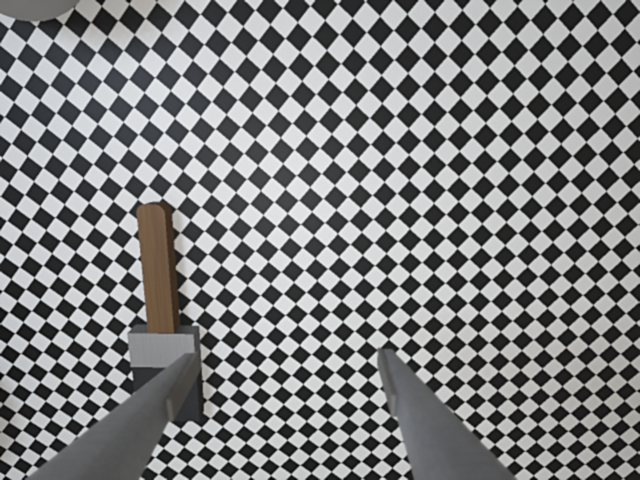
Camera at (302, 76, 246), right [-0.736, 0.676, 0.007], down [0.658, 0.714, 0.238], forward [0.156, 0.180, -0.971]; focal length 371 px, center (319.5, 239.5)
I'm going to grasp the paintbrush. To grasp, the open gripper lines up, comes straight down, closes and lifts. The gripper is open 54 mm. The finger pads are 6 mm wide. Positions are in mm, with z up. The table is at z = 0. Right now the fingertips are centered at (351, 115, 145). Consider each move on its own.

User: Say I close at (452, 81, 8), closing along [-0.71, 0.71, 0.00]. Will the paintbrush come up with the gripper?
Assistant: Yes.

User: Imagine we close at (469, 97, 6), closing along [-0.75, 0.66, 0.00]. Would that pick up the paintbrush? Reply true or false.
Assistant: true

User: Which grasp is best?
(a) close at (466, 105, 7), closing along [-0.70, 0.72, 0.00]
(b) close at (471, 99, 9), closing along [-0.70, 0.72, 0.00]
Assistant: (b)

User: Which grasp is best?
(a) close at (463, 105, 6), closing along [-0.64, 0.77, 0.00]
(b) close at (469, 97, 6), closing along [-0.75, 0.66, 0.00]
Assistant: (b)

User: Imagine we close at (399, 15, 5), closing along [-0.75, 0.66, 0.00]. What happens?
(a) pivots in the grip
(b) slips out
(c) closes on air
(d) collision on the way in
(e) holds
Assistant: c

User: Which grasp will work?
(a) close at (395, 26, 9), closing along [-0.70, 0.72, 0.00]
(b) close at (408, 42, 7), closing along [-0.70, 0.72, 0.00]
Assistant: (b)

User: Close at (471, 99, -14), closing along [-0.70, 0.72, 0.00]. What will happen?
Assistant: A finger hits the table on the way in.
